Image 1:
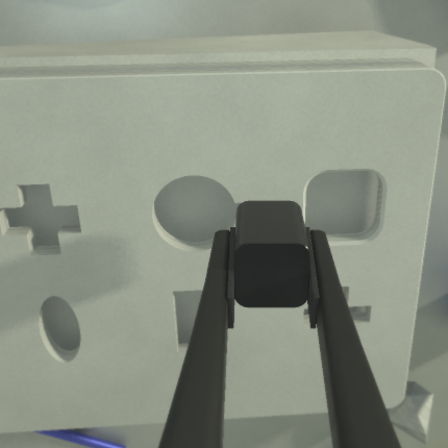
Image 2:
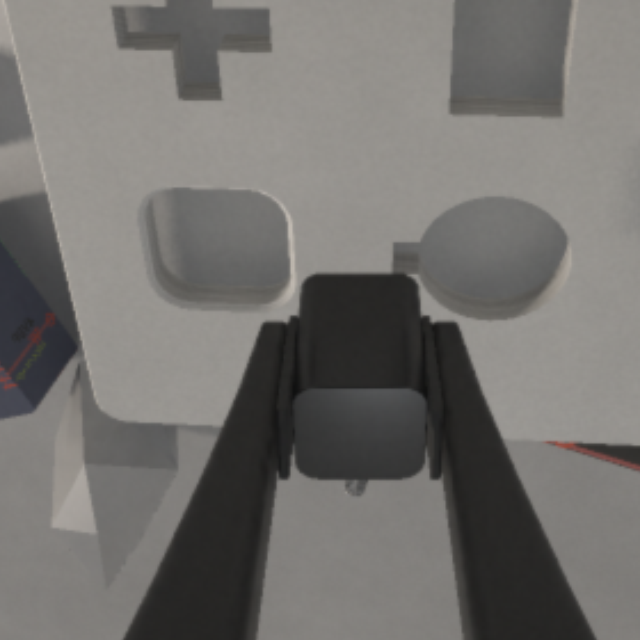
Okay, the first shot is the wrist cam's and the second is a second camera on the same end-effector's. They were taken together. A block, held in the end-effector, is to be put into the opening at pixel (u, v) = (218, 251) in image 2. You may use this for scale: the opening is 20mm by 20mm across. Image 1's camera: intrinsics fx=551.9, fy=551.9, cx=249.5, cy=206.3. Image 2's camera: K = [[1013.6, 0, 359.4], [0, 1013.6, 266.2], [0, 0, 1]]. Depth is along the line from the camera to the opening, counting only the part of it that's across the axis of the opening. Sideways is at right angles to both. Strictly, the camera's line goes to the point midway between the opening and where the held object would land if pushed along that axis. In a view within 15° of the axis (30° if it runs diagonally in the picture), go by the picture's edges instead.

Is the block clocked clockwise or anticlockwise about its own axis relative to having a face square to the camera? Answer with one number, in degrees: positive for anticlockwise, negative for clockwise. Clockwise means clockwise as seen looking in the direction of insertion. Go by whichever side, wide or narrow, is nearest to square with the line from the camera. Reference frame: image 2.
0
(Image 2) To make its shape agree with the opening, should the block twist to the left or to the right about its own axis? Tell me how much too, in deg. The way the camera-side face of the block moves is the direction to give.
1° left
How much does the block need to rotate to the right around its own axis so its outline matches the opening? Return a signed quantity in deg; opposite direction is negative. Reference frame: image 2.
-1
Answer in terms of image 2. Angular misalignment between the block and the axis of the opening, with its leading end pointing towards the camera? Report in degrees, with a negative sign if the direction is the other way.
-1
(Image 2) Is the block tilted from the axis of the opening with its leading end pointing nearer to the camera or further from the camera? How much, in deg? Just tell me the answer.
1° further
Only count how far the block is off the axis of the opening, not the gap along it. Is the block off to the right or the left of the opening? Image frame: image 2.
It's off to the right.
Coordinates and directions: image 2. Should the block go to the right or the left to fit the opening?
It should go to the left.
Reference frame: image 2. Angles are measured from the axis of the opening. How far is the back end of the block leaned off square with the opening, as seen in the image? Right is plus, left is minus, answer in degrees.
4°
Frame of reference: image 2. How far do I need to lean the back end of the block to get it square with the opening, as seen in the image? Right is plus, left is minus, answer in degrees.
-4°
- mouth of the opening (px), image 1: (344, 208)
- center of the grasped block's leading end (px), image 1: (268, 230)
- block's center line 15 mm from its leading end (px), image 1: (270, 261)
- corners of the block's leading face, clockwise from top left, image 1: (236, 200), (302, 200), (299, 258), (236, 258)
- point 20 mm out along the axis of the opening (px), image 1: (364, 244)
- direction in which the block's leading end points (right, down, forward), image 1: [0.00, -0.41, 0.91]
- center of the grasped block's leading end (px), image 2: (359, 318)
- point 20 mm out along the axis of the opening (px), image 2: (188, 345)
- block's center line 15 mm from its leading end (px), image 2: (359, 399)
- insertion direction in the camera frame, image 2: [0.07, -0.60, 0.80]
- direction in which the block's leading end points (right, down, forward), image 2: [0.00, -0.60, 0.80]
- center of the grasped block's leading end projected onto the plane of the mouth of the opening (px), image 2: (366, 262)
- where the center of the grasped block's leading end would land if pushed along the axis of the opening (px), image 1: (263, 208)
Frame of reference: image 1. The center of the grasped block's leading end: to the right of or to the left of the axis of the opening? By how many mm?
19.2 mm left
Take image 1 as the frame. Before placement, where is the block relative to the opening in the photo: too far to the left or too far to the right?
It's too far to the left.
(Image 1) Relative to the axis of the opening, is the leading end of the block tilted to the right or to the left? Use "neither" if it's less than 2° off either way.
right
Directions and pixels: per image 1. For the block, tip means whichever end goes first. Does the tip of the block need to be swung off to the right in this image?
No.
